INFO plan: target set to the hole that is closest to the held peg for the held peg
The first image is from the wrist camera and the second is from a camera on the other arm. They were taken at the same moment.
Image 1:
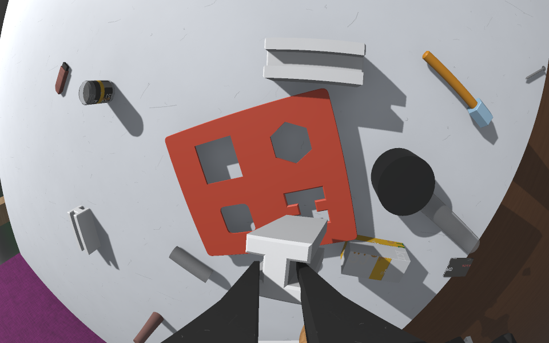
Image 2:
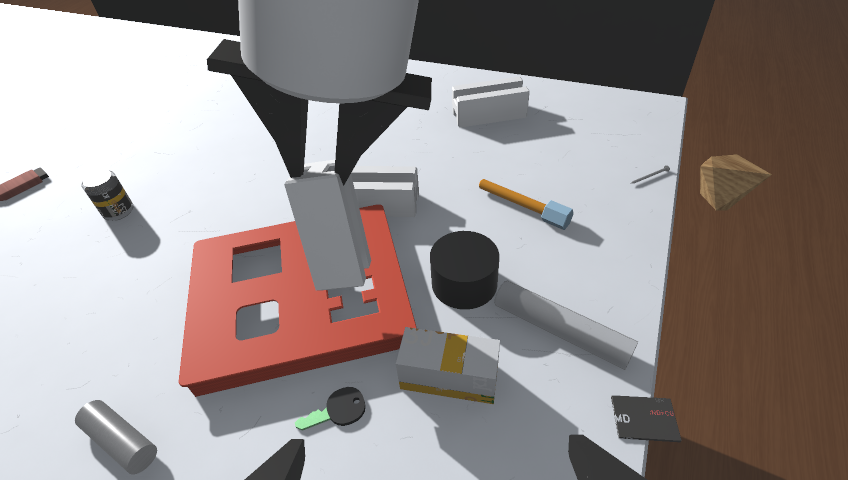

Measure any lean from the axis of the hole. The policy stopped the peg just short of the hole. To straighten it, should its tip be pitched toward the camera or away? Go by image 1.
Its tip should be pitched toward the camera.
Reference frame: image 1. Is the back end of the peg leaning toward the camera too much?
Yes
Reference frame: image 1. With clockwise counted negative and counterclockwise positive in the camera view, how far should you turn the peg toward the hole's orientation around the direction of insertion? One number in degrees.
+15°
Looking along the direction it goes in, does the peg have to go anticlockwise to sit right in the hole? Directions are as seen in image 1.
Yes
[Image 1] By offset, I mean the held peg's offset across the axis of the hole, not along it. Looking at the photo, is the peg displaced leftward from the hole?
No
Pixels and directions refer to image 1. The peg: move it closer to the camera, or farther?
Closer
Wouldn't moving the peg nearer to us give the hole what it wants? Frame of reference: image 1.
Yes
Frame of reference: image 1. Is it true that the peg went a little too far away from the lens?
Yes
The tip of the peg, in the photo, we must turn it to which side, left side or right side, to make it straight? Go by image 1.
left
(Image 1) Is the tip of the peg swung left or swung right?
It's swung right.
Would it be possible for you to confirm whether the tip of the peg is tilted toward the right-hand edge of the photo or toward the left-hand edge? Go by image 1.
It is tilted toward the right-hand edge.
